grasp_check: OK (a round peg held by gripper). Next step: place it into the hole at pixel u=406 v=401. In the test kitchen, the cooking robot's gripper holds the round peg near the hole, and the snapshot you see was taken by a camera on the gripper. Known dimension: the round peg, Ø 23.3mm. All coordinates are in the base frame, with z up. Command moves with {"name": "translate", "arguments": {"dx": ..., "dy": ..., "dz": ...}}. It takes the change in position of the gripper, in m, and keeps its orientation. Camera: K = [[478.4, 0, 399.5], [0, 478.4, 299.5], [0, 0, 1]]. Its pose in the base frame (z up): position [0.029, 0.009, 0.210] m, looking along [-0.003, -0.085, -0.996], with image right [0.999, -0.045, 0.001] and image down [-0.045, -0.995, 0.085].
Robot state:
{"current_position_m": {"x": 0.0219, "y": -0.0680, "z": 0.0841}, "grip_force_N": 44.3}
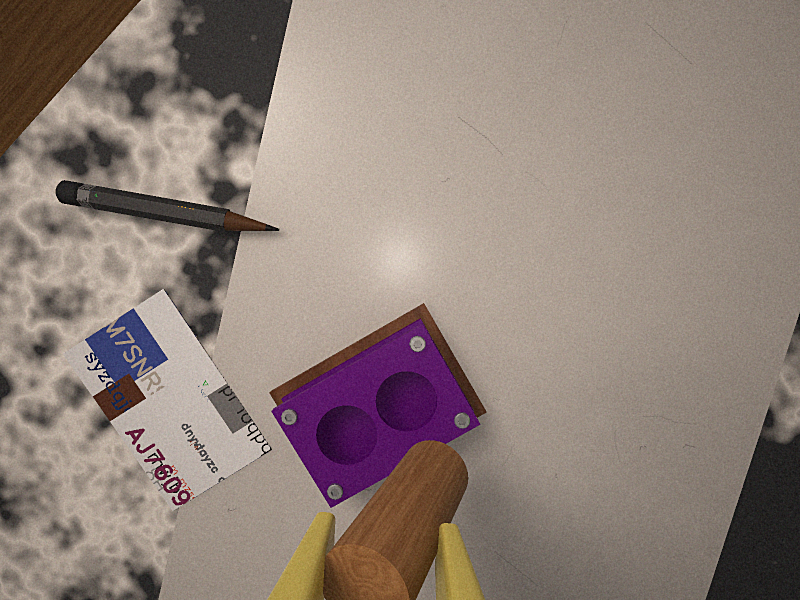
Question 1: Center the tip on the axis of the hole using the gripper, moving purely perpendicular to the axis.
{"name": "translate", "arguments": {"dx": -0.0087, "dy": 0.0173, "dz": 0.0000}}
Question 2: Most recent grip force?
44.3 N
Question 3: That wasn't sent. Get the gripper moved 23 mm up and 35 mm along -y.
{"name": "translate", "arguments": {"dx": 0.0000, "dy": -0.0350, "dz": 0.0230}}
